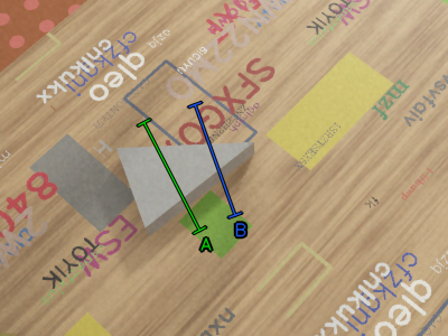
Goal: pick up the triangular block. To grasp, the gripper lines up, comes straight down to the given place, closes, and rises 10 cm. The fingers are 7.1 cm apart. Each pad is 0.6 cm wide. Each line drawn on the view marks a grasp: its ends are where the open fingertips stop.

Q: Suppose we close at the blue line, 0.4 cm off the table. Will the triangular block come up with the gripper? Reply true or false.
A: true
